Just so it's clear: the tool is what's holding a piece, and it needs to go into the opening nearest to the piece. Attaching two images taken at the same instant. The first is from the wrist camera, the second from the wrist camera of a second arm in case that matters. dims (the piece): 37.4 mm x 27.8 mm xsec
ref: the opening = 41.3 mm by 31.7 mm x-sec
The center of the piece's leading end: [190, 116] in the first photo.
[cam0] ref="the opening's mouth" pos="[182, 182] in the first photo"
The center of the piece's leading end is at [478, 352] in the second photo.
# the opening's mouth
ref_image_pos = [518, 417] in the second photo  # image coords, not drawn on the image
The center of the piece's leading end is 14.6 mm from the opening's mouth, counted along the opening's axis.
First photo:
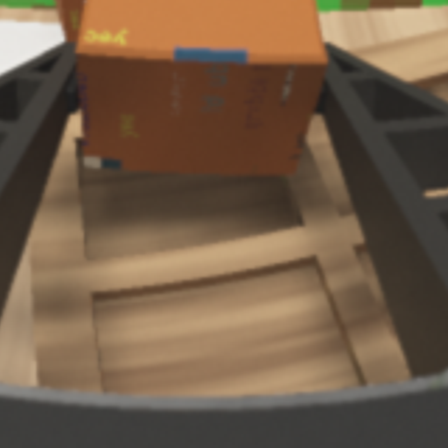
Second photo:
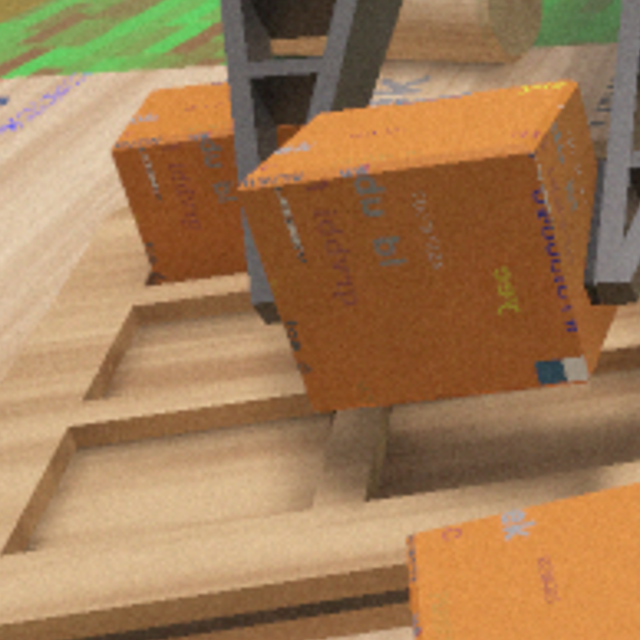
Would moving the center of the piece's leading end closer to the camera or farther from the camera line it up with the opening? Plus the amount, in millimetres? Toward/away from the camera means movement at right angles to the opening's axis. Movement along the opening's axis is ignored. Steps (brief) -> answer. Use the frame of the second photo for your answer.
The second photo: leading end at [478, 352], opening at [518, 417]
The first photo: leading end at [190, 116], opening at [182, 182]
Let g be the gap along the axis, d the offset away from the second photo's camera, and s the offset to the right in the second photo
s ≈ -3.5 mm
In the second photo it looks 9.9 mm out along the axis: 0.85 g + 0.53 d + 0.01 s = 9.9
In the first photo it looks 12.9 mm out along the axis: 0.59 g - 0.77 d - 0.23 s = 12.9
Solving: g = 14.5 mm, d = -4.6 mm
Final answer: Farther, 4.6 mm
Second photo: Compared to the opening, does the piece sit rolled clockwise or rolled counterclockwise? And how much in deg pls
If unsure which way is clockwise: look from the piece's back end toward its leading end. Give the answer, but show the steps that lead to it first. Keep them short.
Across its leading end, its midline runs from [357, 366] to [603, 338]
Matched to the opening, that would run from [351, 377] to [605, 327]
So it's rolled about 11° clockwise
Final answer: Clockwise, 11 degrees
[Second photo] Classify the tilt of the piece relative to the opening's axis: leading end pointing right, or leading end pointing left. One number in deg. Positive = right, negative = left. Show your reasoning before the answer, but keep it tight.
Leading end at [478, 352]
30 mm back along its center line: [420, 147]
If it were straight, that would be at [432, 152]
The difference has a component of 11.1 px left
At about 7.99 px/mm, that's 11.1 / 7.99 = 1.4 mm
Its back end leans asin(1.4 / 30) = 3° that way, so its leading end points right
Final answer: 3
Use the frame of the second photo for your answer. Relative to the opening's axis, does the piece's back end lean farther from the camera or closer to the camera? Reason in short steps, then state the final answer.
If it were straight, the piece would be seen about 61° from end-on
It's seen about 66° from end-on
Its back end leans 66 - 61 = 5° farther from the camera, so its leading end points closer to the camera
Final answer: Farther
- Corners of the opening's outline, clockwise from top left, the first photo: [74, 137], [262, 112], [305, 225], [86, 260]
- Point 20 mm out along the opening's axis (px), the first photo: [180, 119]
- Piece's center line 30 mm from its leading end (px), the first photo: [201, 6]
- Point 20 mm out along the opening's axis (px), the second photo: [492, 298]
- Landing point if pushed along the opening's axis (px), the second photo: [498, 438]
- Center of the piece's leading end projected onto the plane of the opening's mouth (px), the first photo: [191, 162]
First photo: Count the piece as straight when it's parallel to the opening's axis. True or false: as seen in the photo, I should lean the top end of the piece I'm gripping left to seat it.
True
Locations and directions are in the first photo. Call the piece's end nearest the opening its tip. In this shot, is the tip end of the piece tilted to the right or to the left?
It's tilted to the left.
